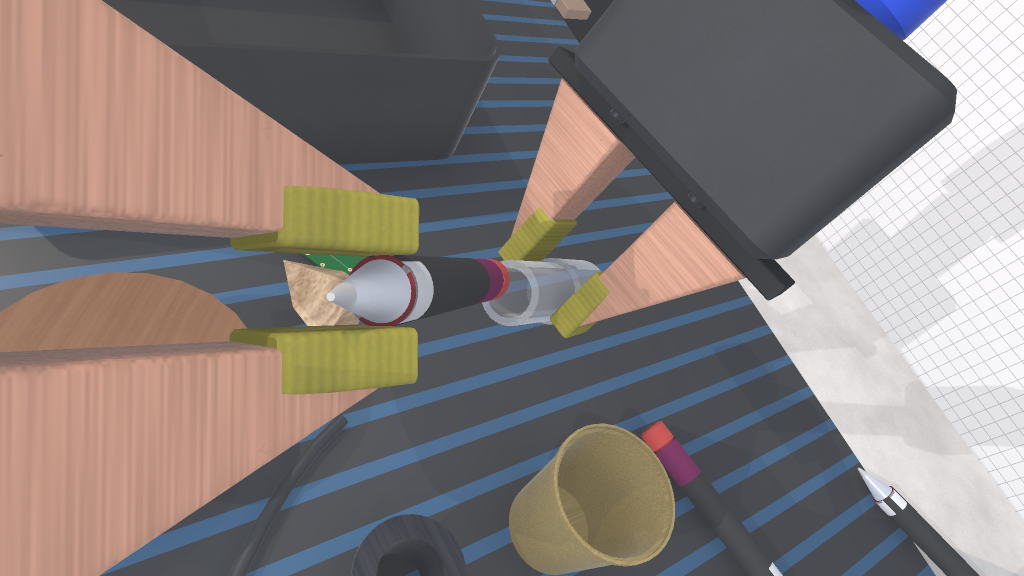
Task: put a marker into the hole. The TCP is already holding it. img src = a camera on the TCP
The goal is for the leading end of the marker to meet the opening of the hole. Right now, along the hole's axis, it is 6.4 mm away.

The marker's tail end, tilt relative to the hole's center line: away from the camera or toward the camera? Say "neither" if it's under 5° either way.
Toward

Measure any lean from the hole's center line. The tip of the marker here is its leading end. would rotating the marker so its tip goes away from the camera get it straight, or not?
no

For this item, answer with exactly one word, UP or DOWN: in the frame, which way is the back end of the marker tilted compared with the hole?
DOWN

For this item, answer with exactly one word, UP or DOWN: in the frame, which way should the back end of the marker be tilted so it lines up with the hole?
UP

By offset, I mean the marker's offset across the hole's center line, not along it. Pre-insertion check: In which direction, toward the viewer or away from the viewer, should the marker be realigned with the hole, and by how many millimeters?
Toward the viewer, 2.9 mm

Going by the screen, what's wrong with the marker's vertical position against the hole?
It's high

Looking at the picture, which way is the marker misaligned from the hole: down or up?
Up

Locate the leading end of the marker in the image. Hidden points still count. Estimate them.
x=490, y=279

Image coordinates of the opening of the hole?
x=508, y=293

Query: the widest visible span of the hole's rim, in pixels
50 px

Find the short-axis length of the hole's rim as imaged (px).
44 px

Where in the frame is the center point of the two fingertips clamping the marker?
x=389, y=290

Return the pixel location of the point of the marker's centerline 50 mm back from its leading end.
x=443, y=284

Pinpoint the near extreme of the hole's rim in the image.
x=531, y=292

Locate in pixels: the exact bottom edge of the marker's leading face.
x=490, y=296

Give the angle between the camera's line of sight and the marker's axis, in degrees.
12°

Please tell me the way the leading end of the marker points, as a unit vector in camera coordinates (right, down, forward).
[0.18, -0.04, 0.98]

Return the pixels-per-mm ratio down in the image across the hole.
3.2

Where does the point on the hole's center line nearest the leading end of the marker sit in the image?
x=498, y=293

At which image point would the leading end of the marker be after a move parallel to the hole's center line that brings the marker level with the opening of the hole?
x=500, y=279
